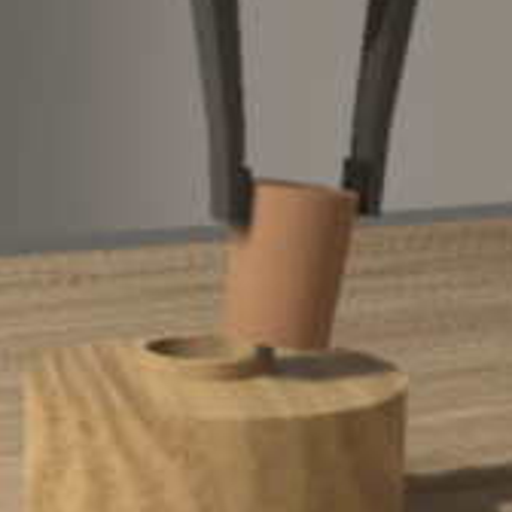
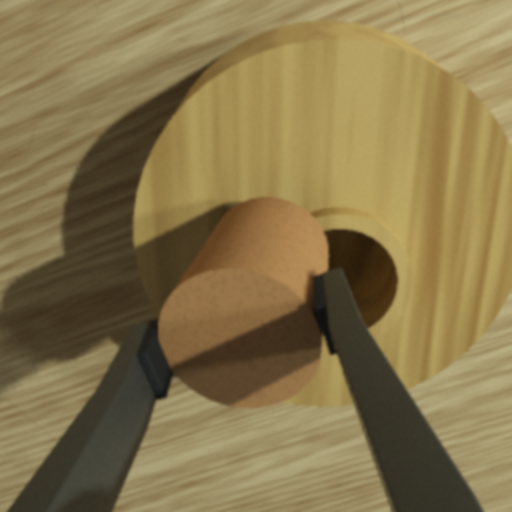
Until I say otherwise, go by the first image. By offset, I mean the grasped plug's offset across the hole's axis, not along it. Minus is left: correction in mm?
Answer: -20 mm
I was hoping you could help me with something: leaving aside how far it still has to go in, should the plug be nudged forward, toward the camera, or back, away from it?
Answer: back
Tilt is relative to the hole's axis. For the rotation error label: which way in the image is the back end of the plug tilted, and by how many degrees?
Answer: Right, 7.1°
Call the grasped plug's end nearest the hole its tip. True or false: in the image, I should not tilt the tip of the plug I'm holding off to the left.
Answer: True
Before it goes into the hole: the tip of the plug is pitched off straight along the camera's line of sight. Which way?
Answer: Toward the lens
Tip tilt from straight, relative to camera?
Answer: 4.0° toward the camera.
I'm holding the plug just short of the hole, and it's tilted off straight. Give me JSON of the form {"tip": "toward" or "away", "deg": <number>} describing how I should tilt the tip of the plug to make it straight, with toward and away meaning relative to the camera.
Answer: {"tip": "away", "deg": 4.0}
